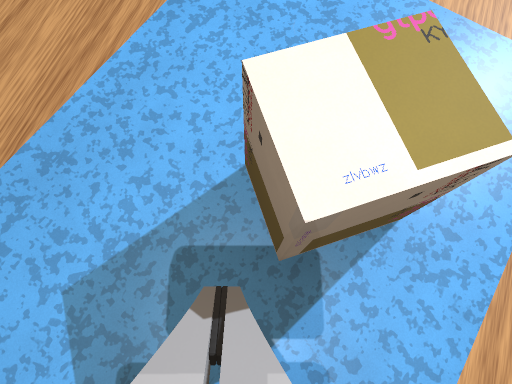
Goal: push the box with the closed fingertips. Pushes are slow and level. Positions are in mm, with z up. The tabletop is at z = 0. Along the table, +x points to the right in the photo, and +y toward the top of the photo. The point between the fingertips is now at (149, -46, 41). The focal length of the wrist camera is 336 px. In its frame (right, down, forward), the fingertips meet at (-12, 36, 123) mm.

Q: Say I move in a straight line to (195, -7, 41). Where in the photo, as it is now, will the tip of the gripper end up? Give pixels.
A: (340, 189)

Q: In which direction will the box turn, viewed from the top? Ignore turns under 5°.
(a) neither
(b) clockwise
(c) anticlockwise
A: c

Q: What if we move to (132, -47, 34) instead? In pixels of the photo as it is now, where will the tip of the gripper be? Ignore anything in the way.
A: (179, 292)

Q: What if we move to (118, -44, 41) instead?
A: (138, 285)
